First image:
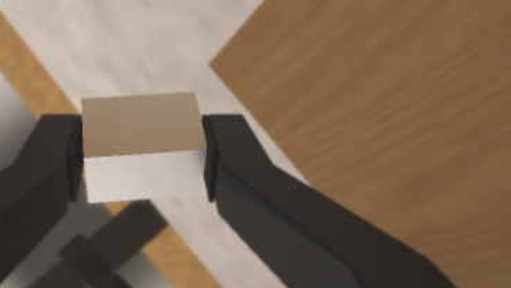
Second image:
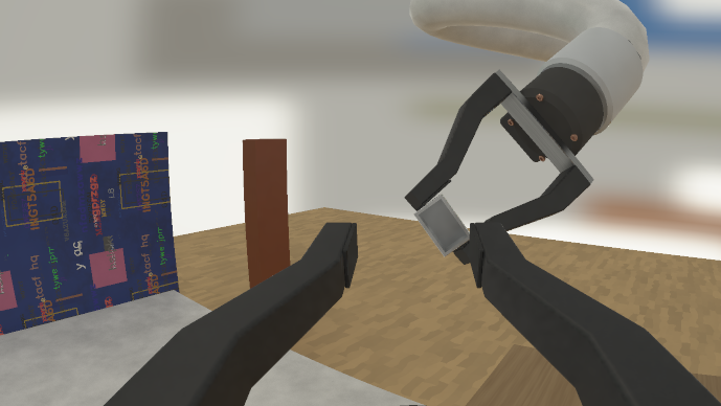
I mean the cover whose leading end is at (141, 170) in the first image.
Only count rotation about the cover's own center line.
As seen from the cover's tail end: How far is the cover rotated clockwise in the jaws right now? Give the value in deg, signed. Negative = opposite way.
-6
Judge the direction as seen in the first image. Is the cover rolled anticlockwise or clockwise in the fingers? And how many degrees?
6° anticlockwise
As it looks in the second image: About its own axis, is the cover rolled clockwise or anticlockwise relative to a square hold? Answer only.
clockwise
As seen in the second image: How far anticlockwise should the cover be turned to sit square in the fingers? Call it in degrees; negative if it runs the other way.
+6
